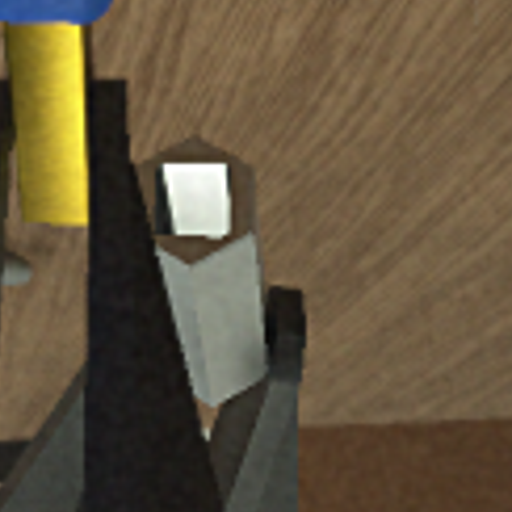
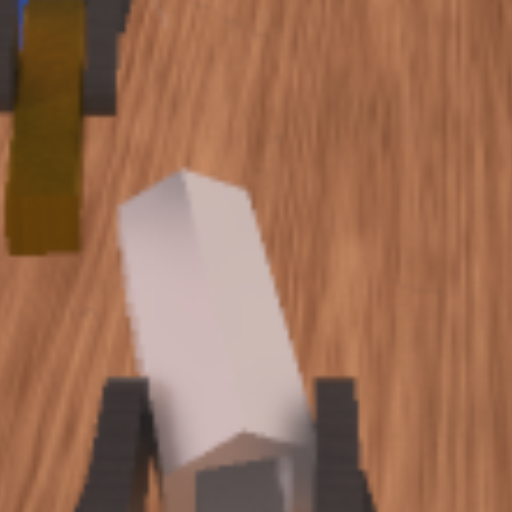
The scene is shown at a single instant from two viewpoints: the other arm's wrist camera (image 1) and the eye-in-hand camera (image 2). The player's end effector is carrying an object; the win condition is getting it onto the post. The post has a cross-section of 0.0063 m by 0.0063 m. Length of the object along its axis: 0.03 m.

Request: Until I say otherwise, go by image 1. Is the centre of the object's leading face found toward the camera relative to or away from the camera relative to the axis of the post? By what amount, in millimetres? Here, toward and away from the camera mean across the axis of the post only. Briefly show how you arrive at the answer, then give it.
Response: Image 1: leading end at [192, 198], post at [58, 189]
Image 2: leading end at [183, 226], post at [42, 225]
Let g be the gap along the axis, d the offset away from image 1's camera, and s the offset to the right in image 1
s ≈ 11.9 mm
In image 1 it looks 1.8 mm out along the axis: 0.47 g - 0.88 d + 0.08 s = 1.8
In image 2 it looks -0.4 mm out along the axis: 0.63 g + 0.77 d - 0.04 s = -0.4
Solving: g = 0.8 mm, d = -0.5 mm
So: Toward, 0.5 mm
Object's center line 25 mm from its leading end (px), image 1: [211, 321]
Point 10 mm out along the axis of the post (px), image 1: [61, 242]
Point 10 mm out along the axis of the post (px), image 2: [37, 306]
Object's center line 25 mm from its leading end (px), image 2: [232, 446]
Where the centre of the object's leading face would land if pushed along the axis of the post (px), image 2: [183, 220]
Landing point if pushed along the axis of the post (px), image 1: [192, 194]
